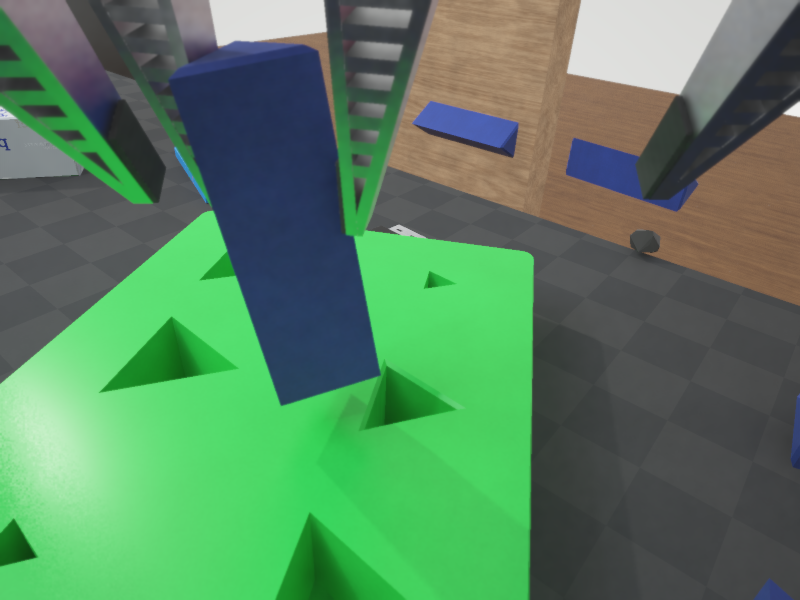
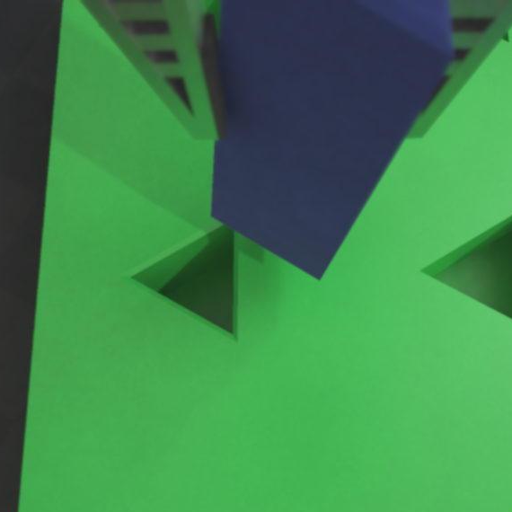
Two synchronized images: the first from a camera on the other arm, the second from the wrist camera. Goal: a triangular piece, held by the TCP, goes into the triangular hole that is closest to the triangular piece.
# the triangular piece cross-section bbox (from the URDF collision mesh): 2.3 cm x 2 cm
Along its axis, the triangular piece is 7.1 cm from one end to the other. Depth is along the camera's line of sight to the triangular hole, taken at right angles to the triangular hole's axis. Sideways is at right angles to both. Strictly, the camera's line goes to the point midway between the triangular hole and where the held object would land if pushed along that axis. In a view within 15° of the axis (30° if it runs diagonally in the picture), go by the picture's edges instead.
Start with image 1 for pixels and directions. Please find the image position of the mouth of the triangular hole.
(403, 397)

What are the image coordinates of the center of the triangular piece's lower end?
(326, 375)

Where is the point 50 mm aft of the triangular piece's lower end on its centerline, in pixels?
(272, 173)

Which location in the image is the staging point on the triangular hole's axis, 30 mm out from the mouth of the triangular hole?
(409, 296)

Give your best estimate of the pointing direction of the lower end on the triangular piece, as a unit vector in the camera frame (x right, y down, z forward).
[0.12, 0.81, 0.57]

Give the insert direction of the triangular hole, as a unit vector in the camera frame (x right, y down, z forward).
[-0.04, 0.83, 0.56]

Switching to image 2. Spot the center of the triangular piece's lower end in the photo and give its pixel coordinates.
(282, 222)

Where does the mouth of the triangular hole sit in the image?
(198, 274)

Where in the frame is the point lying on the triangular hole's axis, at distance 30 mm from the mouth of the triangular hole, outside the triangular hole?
(167, 228)

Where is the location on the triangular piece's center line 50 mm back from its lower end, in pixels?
(332, 68)

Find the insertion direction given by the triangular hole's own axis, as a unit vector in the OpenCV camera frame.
[0.00, 0.26, 0.97]

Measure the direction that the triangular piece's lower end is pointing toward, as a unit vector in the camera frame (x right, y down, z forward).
[-0.15, 0.31, 0.94]

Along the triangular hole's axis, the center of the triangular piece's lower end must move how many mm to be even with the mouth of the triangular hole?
9.8 mm

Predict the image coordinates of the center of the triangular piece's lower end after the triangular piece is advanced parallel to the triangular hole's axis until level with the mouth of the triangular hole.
(284, 237)

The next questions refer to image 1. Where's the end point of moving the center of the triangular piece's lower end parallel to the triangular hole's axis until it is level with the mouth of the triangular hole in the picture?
(328, 405)

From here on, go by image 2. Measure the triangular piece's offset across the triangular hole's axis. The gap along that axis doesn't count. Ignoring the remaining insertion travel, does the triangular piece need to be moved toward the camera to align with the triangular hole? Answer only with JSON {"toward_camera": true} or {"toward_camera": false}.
{"toward_camera": true}

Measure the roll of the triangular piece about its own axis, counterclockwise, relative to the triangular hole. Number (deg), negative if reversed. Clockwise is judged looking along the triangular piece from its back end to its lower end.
-1

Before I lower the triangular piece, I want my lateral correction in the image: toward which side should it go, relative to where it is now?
The left.

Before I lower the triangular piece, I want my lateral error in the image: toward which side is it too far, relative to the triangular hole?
The right.

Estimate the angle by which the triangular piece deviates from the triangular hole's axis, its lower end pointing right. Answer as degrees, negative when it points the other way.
-9

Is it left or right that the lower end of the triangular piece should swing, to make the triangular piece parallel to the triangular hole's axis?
Right
